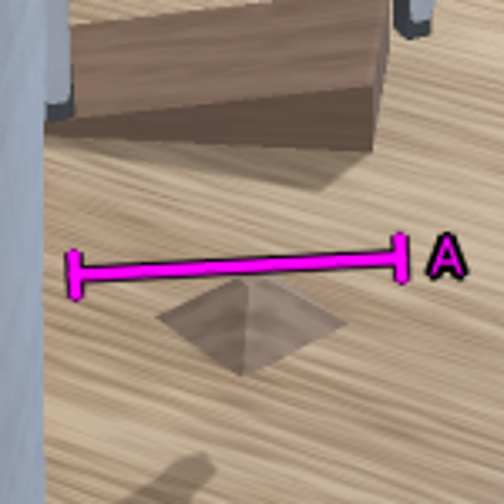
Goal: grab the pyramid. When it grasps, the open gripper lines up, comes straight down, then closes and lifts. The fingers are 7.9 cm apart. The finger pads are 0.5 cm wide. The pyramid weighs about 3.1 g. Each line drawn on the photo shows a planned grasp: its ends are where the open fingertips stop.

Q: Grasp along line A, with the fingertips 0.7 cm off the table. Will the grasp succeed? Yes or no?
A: No
